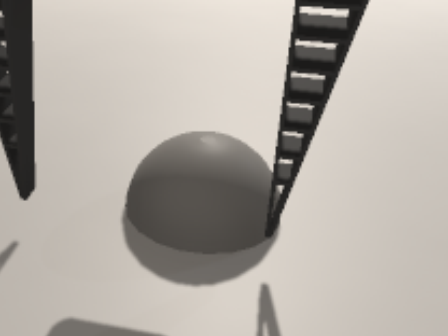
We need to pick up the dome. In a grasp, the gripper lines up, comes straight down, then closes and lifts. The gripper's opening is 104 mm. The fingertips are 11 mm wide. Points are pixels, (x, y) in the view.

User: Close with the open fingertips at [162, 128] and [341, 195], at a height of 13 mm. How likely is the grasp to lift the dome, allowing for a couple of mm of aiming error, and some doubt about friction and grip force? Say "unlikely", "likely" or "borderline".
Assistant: unlikely
